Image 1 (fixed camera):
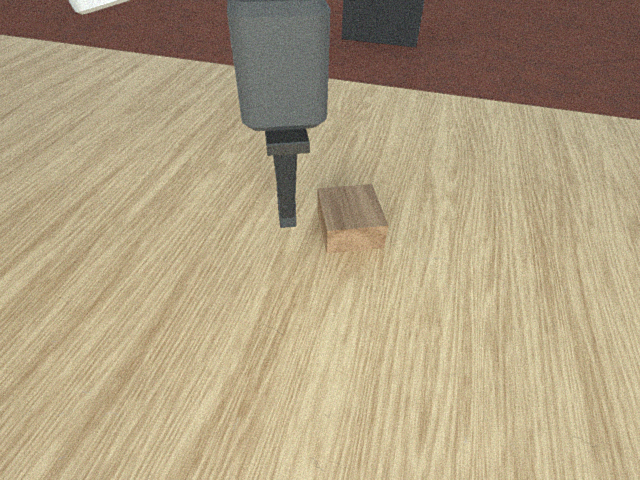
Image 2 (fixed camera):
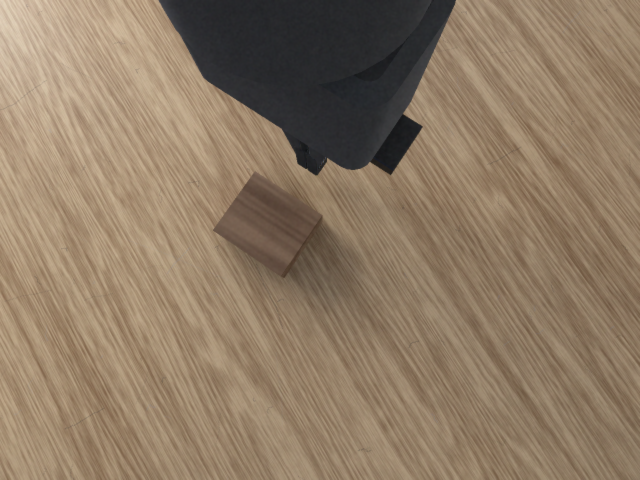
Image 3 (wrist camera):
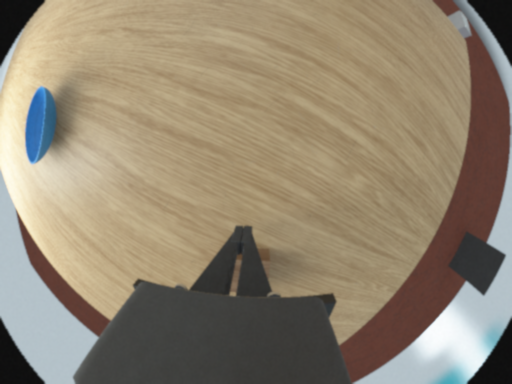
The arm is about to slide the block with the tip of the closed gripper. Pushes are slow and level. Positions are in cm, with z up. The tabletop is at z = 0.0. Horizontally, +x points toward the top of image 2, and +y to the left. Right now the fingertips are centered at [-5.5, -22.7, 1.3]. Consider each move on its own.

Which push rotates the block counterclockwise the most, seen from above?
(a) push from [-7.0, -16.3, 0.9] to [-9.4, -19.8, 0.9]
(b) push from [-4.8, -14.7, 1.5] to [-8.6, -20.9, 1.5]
(a)
